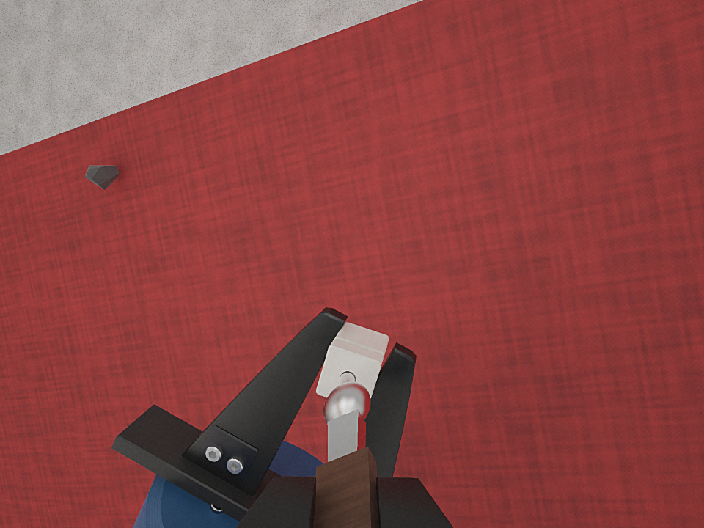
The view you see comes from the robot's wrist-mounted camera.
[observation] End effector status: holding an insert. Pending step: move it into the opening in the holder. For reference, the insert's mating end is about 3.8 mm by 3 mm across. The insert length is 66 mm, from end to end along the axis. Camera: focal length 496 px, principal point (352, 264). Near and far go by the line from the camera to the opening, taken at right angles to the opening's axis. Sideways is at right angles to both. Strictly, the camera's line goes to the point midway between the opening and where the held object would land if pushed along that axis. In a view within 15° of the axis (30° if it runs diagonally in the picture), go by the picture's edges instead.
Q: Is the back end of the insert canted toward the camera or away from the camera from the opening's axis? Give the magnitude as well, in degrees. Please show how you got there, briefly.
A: Tip at (347, 379)
30 mm back along its center line: (346, 455)
If it were straight, that would be at (321, 437)
The difference has a component of 6.8 px away from the camera
At about 4.58 px/mm, that's 6.8 / 4.58 = 1.5 mm
Its back end leans asin(1.5 / 30) = 3° that way, so its tip points toward the camera
Answer: 3° away

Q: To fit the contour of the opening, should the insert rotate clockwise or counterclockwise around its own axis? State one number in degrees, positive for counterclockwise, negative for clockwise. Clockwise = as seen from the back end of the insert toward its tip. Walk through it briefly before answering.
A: Across its tip, its midline runs from (340, 381) to (354, 376)
Matched to the opening, that would run from (340, 377) to (354, 380)
So it's rolled about 41° counterclockwise
Answer: -41

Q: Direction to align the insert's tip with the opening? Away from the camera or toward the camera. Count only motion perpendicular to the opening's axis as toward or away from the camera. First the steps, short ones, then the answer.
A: Tip at (347, 379), opening at (347, 378)
Gap along the axis ≈ 5.5 mm
Pushed straight in, it lands at (350, 371)
Its miss has a component of 8.2 px toward the camera
Scale that way ≈ 3.5 px/mm
Offset = 8.2 / 3.5 = 2.3 mm
Answer: Away

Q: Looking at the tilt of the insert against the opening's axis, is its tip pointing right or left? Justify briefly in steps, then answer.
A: Tip at (347, 379)
30 mm back along its center line: (346, 455)
If it were straight, that would be at (321, 437)
The difference has a component of 30.5 px right
At about 5.11 px/mm, that's 30.5 / 5.11 = 6.0 mm
Its back end leans asin(6.0 / 30) = 12° that way, so its tip points left
Answer: Left

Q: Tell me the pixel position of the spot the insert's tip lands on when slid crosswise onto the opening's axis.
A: (344, 387)
